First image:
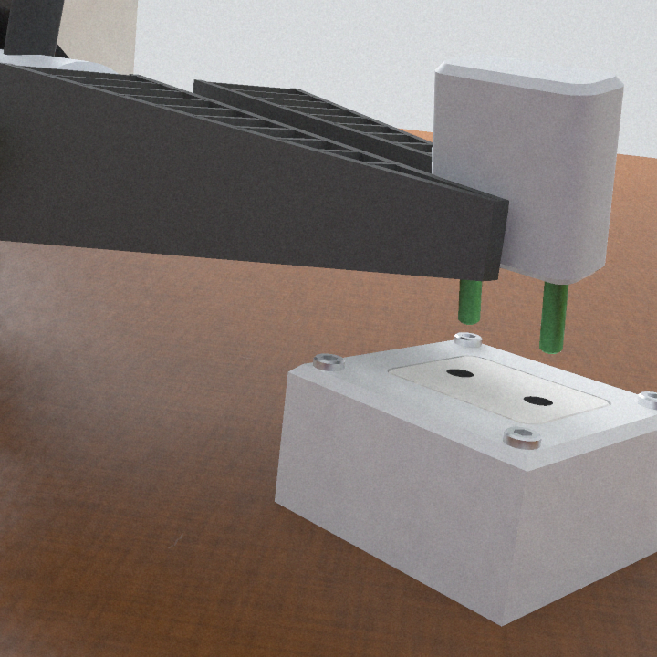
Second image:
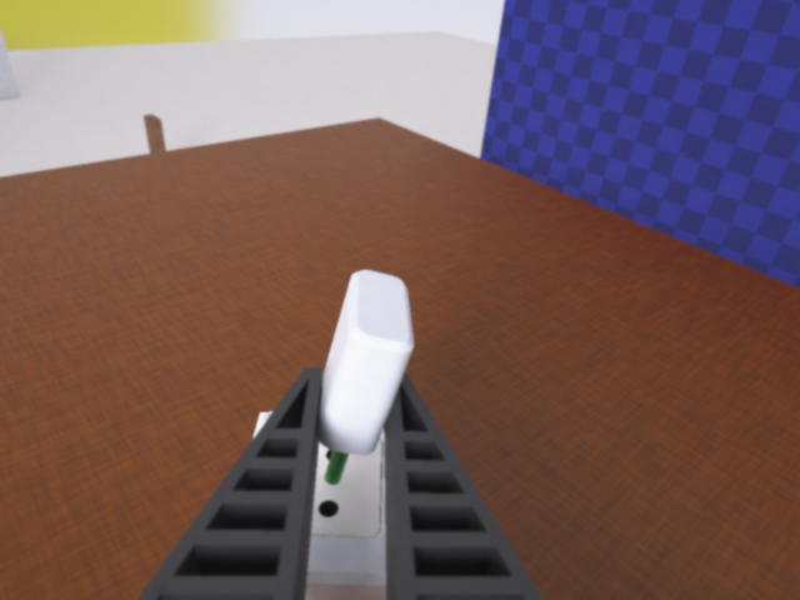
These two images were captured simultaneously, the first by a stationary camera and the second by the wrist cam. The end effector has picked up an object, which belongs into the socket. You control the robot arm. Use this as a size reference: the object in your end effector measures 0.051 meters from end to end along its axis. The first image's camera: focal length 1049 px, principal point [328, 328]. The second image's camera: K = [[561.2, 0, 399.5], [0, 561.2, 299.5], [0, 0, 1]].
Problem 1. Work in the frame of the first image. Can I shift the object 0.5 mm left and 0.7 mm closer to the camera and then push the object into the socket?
Not yet. That move goes the wrong way. Tilt the object's tail end 4° right and 12° farther from the camera, pivoting on its leading end. Roll it 2° clockwise, as seen from its tail end. Shift the object 0.5 mm left and 0.7 mm farther from the camera. Then push it straight in.
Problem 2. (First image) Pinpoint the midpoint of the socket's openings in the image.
[497, 386]
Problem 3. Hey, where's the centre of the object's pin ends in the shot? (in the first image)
[508, 335]
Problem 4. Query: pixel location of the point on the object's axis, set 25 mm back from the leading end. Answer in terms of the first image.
[517, 210]
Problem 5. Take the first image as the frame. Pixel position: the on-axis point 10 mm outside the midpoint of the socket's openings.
[505, 337]
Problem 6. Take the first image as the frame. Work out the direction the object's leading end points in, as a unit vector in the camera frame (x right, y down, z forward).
[0.01, 0.91, 0.42]
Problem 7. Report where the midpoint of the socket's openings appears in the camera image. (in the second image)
[331, 480]
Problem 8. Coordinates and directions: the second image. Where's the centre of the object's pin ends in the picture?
[333, 452]
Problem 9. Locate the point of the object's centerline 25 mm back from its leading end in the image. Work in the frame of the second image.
[355, 385]
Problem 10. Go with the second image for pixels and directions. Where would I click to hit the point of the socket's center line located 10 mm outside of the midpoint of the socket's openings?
[332, 456]
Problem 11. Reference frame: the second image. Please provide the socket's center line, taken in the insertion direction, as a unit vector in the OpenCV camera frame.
[-0.07, 0.84, 0.54]
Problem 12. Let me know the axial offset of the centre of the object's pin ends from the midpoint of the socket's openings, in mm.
10.6
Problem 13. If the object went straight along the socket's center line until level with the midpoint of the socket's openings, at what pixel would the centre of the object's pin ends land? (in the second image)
[333, 478]
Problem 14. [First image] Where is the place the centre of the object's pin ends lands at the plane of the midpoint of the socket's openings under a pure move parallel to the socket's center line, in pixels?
[500, 388]
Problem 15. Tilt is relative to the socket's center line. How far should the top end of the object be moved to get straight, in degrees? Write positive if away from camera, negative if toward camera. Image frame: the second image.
-2°
